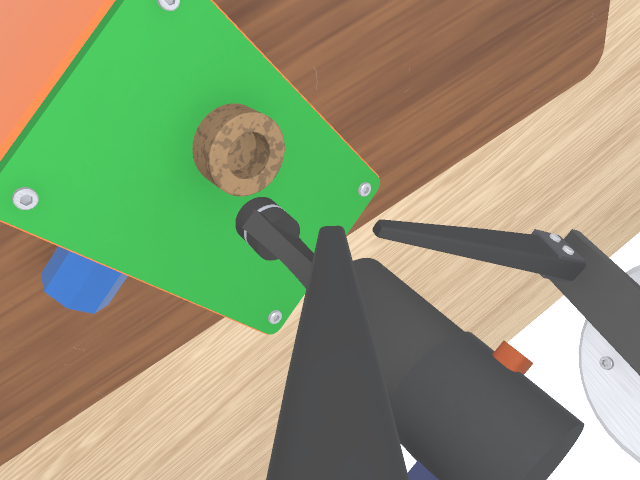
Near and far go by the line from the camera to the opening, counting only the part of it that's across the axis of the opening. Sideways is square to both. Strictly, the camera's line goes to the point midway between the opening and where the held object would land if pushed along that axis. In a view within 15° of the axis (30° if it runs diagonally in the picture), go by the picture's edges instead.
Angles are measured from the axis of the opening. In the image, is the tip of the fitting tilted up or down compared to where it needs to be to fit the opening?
up
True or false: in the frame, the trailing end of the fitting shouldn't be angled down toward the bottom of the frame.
True
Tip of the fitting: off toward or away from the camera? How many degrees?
Toward, 5°
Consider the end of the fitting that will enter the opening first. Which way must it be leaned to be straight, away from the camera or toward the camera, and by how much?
Away from the camera, 5°
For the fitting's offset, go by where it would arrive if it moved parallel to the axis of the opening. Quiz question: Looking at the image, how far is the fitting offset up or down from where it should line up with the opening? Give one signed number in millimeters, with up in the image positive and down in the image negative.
-10 mm
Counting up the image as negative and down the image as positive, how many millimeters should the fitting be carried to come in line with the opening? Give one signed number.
-10 mm
